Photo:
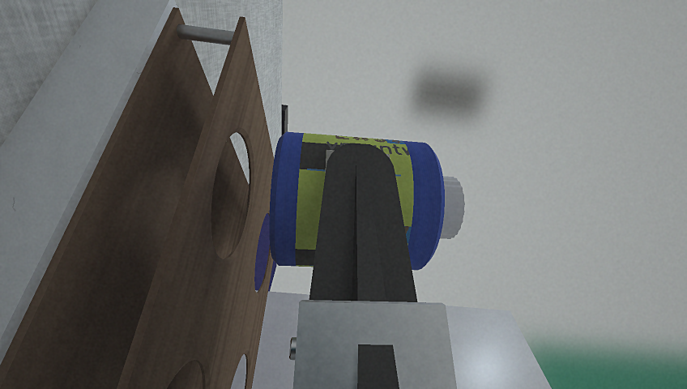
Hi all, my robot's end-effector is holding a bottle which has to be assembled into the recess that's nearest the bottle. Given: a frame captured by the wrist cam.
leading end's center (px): [278, 198]
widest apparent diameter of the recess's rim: 127 px
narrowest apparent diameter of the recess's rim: 37 px
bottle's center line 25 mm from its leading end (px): [344, 201]
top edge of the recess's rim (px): [243, 134]
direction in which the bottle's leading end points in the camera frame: [-0.99, -0.06, -0.11]
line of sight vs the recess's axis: 74 deg
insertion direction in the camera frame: [-0.99, -0.10, -0.07]
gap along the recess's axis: 19.0 mm
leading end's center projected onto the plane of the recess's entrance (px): [227, 193]
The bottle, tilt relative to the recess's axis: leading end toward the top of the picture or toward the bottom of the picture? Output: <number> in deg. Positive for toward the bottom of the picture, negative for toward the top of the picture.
3
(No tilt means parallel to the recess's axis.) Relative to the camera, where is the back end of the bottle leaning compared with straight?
Away from the camera
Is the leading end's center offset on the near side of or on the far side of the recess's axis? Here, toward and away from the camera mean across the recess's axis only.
near side
